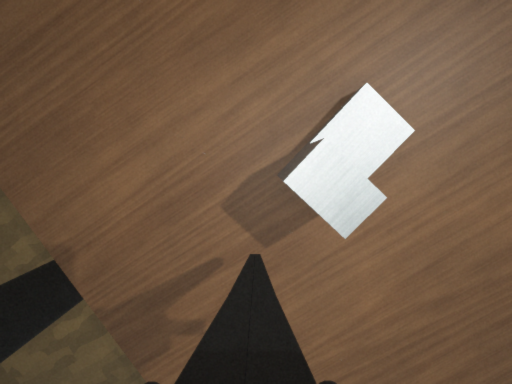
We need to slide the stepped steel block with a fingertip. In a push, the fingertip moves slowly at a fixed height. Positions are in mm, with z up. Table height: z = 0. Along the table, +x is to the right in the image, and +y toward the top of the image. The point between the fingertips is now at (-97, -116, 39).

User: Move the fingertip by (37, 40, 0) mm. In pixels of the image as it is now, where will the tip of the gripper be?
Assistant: (318, 191)

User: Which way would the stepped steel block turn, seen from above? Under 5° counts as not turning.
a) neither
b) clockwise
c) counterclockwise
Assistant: a

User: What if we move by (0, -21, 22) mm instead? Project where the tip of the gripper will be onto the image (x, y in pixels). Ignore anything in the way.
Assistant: (254, 310)

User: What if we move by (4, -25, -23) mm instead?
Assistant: (261, 280)

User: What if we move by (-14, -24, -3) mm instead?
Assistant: (233, 292)

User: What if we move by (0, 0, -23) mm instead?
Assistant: (256, 245)

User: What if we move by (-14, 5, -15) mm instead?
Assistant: (234, 241)

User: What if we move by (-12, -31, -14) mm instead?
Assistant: (237, 294)

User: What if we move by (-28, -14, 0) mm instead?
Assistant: (210, 279)
